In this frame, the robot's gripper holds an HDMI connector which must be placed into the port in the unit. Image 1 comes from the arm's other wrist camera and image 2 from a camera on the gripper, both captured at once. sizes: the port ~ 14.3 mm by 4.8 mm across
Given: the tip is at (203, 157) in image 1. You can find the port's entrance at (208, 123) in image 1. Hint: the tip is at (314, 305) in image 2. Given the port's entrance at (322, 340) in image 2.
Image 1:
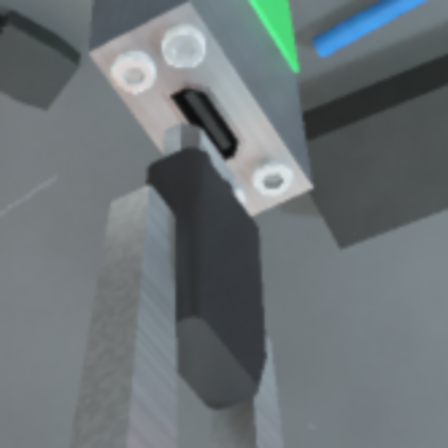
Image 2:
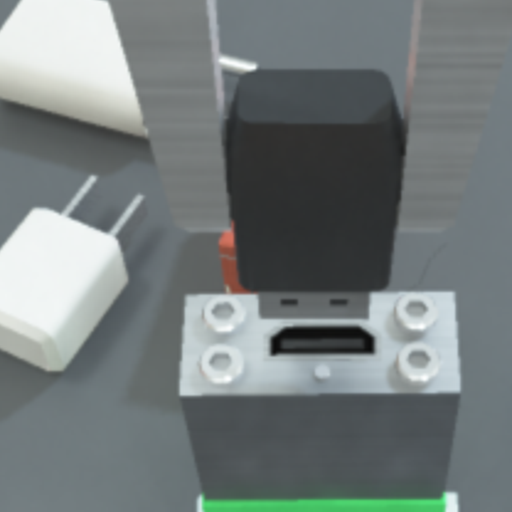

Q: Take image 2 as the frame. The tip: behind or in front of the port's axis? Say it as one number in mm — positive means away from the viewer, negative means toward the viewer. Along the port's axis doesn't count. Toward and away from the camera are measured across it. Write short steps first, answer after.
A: Image 2: tip at (314, 305), port at (322, 340)
Image 1: tip at (203, 157), port at (208, 123)
Let g be the gap along the axis, d the offset away from image 2's camera, and s the offset to the right in image 2
s ≈ -0.9 mm
In image 2 it looks 4.5 mm out along the axis: 0.55 g + 0.84 d = 4.5
In image 1 it looks 4.6 mm out along the axis: 0.57 g - 0.4 d + 0.72 s = 4.6
Solving: g = 8.9 mm, d = -0.5 mm
Answer: -0.5
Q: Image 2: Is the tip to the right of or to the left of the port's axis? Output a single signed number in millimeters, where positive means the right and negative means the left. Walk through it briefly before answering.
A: Tip at (314, 305), port at (322, 340)
Gap along the axis ≈ 8.9 mm
Pushed straight in, it lands at (315, 343)
Its miss has a component of 6.9 px to the left
Scale that way ≈ 7.38 px/mm
Offset = 6.9 / 7.38 = 0.9 mm
Answer: -0.9
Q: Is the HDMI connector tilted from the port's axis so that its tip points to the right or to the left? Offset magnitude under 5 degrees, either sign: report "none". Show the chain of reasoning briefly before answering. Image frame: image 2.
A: Tip at (314, 305)
30 mm back along its center line: (314, 152)
If it were straight, that would be at (307, 144)
The difference has a component of 6.6 px to the right
At about 9.34 px/mm, that's 6.6 / 9.34 = 0.7 mm
Its tail end leans asin(0.7 / 30) = 1° that way, so its tip points to the left
Answer: none
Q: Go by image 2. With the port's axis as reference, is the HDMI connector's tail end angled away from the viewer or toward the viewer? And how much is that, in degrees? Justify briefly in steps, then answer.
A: Tip at (314, 305)
30 mm back along its center line: (314, 152)
If it were straight, that would be at (307, 144)
The difference has a component of 8.3 px toward the viewer
At about 7.1 px/mm, that's 8.3 / 7.1 = 1.2 mm
Its tail end leans asin(1.2 / 30) = 2° that way, so its tip points away from the viewer
Answer: Toward, 2 degrees
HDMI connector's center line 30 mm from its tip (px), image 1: (205, 311)
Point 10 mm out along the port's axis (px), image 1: (210, 165)
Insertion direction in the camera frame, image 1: [-0.02, -0.59, 0.81]
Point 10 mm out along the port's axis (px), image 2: (321, 297)
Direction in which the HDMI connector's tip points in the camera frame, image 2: [0.00, 0.47, 0.88]
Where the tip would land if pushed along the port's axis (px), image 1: (202, 120)
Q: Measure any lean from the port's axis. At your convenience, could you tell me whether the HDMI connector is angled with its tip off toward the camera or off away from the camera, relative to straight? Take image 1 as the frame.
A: Toward
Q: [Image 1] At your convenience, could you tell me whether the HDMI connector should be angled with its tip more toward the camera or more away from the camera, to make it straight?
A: Away
